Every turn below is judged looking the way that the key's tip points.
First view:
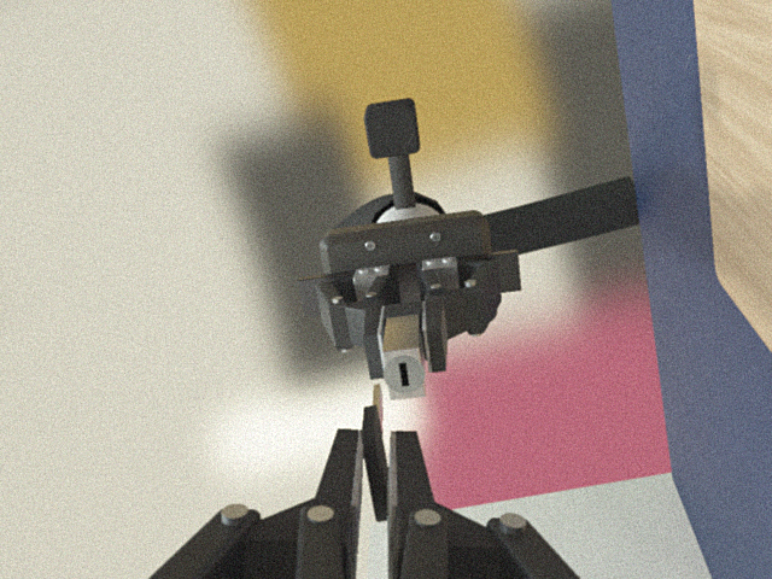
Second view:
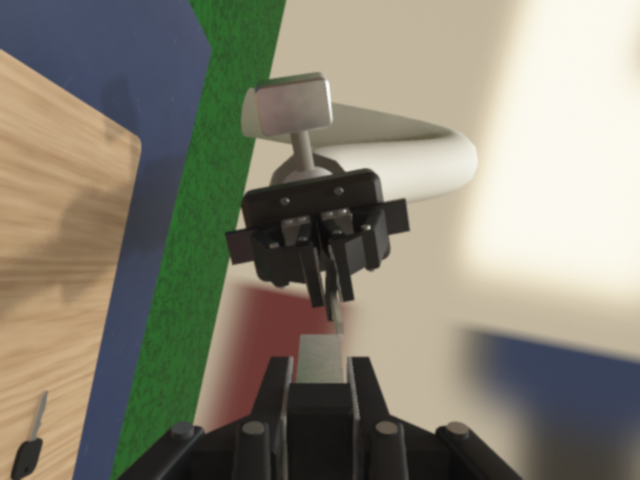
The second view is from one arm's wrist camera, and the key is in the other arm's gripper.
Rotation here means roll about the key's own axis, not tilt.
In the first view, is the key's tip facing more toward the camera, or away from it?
Away

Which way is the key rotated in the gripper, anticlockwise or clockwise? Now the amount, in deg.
Anticlockwise, 11 degrees
